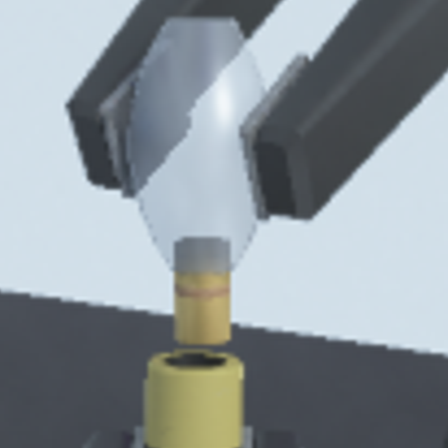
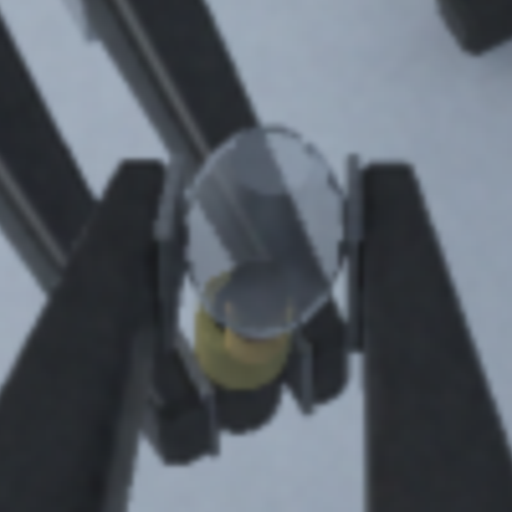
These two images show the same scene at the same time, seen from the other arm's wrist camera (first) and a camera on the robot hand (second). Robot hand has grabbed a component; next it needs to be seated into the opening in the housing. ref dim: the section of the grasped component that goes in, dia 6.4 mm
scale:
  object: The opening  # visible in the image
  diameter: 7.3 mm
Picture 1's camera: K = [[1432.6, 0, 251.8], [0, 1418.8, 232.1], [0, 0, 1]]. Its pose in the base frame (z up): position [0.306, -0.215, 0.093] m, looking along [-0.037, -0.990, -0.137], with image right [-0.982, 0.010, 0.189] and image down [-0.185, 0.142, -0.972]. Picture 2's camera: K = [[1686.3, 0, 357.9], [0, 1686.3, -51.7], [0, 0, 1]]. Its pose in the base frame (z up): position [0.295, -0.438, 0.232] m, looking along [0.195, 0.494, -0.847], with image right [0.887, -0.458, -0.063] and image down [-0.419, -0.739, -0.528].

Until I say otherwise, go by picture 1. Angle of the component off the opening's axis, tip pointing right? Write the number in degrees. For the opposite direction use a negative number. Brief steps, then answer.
Tip at (203, 338)
30 mm back along its center line: (200, 76)
If it were straight, that would be at (207, 75)
The difference has a component of 7.0 px left
At about 9.06 px/mm, that's 7.0 / 9.06 = 0.8 mm
Its tail end leans asin(0.8 / 30) = 2° that way, so its tip points right
Answer: 2

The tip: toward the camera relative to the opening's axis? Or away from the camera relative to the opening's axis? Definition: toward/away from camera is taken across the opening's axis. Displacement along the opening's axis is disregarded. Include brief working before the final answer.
Picture 1: tip at (203, 338), opening at (195, 361)
Picture 2: tip at (254, 338), opening at (244, 310)
Let g be the gap along the axis, d the offset away from picture 1's camera, and s the offset to the right in picture 1
s ≈ 0.9 mm
In picture 1 it looks 2.6 mm out along the axis: 0.97 g + 0.23 d = 2.6
In picture 2 it looks -2.8 mm out along the axis: 0.41 g - 0.78 d - 0.46 s = -2.8
Solving: g = 1.7 mm, d = 4.0 mm
Answer: Away
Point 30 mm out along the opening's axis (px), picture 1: (199, 92)
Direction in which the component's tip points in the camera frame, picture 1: [0.00, 0.98, 0.18]
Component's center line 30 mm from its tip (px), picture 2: (268, 194)
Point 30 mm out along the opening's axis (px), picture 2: (255, 178)
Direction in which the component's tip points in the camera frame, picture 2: [-0.09, 0.63, 0.77]
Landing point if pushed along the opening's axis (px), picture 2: (253, 344)
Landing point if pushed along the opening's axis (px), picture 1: (203, 353)

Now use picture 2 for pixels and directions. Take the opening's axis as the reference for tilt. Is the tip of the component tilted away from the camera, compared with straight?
No

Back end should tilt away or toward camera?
toward
